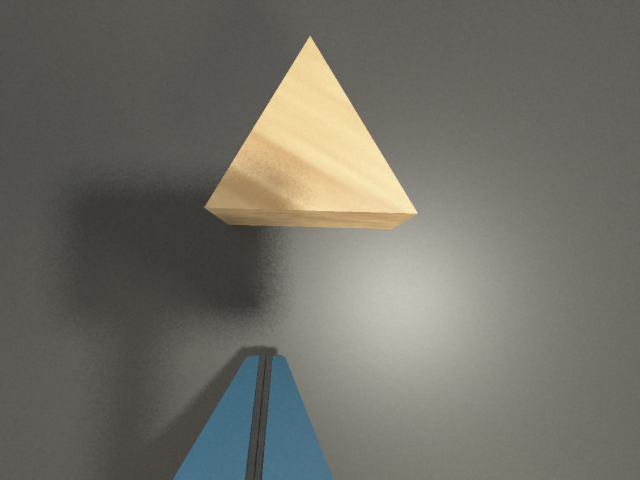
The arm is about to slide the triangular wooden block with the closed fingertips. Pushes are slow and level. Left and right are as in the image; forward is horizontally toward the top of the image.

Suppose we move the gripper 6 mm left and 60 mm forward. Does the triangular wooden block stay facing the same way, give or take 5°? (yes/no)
no

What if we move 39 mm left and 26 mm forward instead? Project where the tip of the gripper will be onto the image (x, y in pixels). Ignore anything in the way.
(114, 259)
